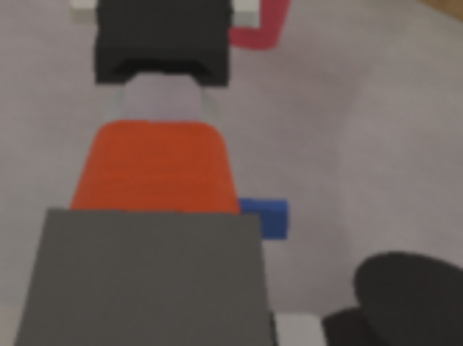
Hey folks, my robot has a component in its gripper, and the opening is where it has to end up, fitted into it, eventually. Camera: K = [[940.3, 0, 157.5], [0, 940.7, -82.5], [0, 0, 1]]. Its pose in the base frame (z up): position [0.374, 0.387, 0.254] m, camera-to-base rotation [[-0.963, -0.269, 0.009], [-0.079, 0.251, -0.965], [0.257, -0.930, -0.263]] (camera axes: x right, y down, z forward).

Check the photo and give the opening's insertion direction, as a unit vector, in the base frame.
[0.06, -1.00, 0.07]
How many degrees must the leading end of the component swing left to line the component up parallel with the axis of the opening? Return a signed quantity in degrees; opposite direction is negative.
0
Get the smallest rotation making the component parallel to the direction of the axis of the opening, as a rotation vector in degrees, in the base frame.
[0, 0, 0]
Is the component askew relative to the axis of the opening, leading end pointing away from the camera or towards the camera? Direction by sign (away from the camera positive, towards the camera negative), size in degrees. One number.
0
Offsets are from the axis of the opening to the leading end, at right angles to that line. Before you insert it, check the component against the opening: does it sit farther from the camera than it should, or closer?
Closer
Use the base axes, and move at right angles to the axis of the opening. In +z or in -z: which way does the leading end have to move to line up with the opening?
-z
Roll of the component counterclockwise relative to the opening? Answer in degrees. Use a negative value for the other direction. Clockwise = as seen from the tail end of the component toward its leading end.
0
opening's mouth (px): (161, 67)
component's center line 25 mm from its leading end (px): (158, 160)
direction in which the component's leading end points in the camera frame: [0.04, -0.34, 0.94]
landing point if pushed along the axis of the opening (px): (164, 57)
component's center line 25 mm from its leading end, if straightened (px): (158, 159)
